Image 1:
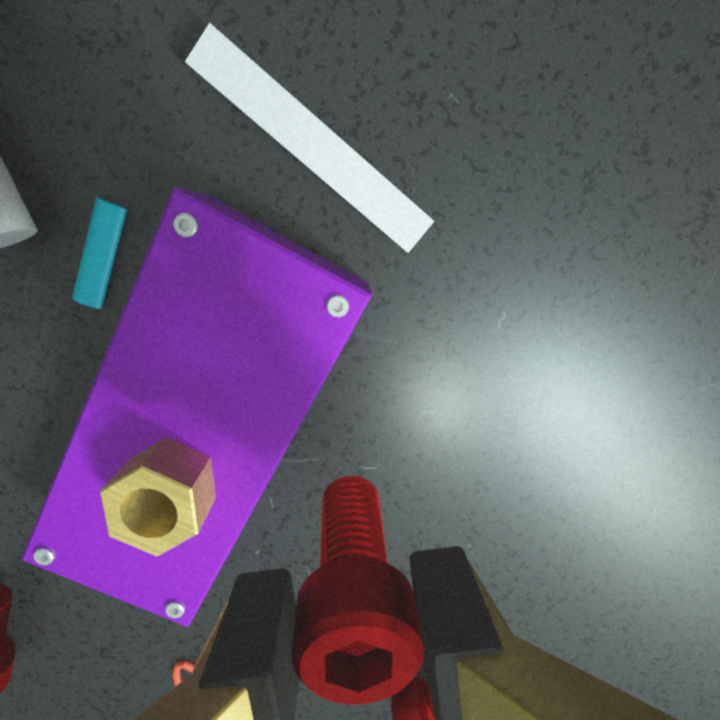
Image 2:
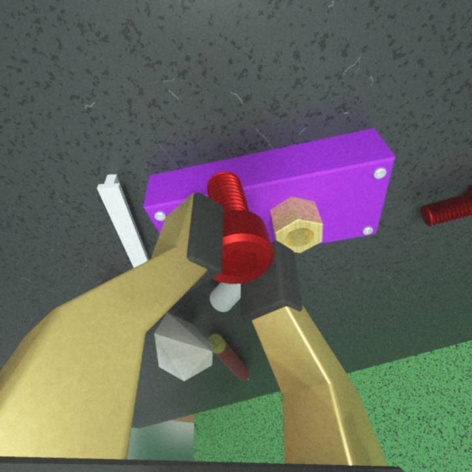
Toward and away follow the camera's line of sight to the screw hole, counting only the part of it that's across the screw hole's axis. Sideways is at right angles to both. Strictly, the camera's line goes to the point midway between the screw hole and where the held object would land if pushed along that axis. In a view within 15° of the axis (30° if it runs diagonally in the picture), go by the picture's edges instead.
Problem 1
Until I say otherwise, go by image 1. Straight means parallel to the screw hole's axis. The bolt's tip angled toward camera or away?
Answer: toward
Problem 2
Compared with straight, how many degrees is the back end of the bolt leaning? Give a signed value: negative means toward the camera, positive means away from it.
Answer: +5°
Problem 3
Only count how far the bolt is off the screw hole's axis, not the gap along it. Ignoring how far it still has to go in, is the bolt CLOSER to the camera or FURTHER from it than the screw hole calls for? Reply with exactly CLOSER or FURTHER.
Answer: CLOSER
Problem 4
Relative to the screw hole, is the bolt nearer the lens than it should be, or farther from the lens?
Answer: Nearer
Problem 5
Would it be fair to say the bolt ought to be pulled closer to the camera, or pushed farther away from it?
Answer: pushed
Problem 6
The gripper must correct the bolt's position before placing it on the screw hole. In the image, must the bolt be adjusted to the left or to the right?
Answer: To the left
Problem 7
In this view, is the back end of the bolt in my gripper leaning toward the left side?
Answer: No
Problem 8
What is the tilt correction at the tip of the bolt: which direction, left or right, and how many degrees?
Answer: Right, 4°
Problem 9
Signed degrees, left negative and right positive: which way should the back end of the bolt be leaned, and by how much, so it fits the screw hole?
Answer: -4°
